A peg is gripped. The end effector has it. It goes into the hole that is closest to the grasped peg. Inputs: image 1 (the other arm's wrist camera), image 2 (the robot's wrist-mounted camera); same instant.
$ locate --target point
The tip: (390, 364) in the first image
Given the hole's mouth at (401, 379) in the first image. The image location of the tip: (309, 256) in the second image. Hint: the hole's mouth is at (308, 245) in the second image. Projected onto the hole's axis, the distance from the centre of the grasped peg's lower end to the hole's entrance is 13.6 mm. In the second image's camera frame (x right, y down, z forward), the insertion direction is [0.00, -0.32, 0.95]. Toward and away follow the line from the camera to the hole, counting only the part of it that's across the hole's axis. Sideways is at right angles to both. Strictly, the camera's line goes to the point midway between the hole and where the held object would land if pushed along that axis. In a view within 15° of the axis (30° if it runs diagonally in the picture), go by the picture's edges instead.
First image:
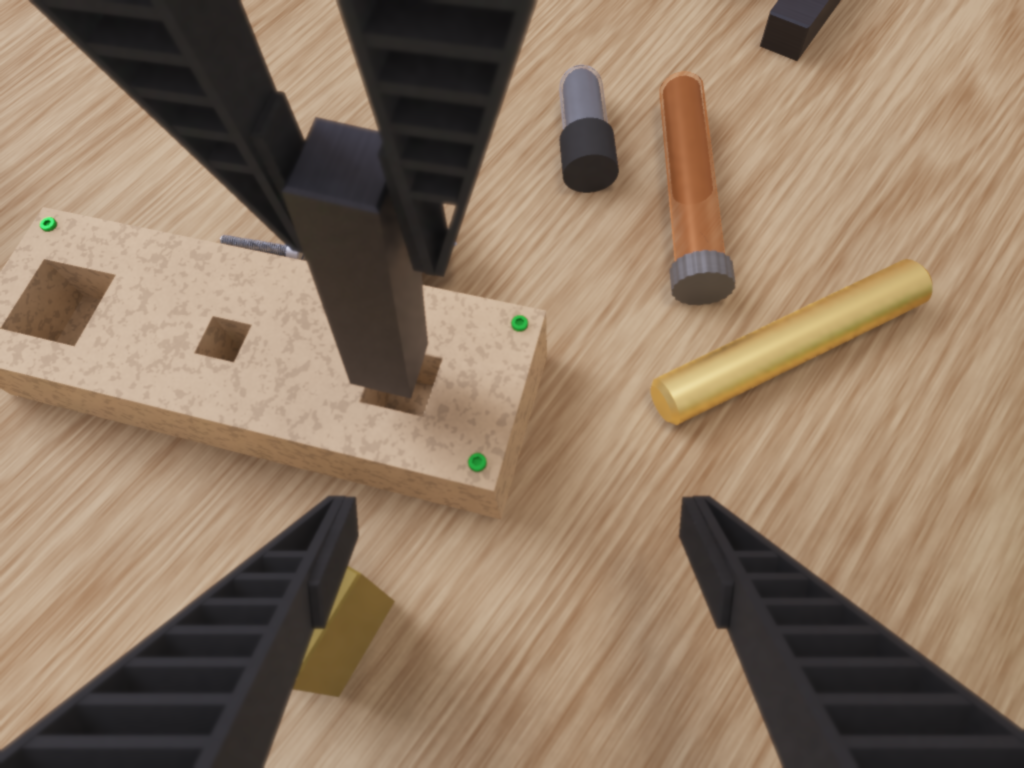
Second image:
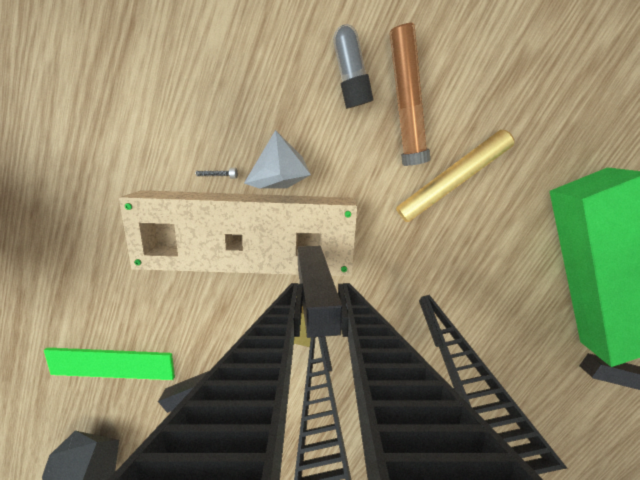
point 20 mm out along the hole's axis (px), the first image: (384, 341)
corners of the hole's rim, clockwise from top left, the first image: (381, 344), (442, 358), (422, 416), (359, 401)
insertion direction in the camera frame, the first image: [0.05, 0.43, 0.90]
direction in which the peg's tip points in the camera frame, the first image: [-0.06, 0.40, 0.91]
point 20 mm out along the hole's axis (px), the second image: (307, 256)
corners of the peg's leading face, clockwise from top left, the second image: (298, 247), (319, 246), (319, 265), (298, 266)
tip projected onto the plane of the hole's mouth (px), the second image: (309, 248)
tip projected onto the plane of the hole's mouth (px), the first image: (401, 389)

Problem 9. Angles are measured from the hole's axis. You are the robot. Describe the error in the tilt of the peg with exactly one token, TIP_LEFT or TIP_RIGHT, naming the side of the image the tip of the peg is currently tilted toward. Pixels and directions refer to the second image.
TIP_LEFT

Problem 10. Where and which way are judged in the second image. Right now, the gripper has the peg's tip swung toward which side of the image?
Left

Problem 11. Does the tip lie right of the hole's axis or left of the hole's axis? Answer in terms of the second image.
right

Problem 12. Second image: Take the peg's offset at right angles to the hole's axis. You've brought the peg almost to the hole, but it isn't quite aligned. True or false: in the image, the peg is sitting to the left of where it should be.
False

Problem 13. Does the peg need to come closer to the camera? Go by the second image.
Yes.

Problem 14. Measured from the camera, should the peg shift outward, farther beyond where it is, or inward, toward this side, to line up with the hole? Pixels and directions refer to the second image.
Inward

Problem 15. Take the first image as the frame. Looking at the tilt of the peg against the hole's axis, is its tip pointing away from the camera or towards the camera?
away

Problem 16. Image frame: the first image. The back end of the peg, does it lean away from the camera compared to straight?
No
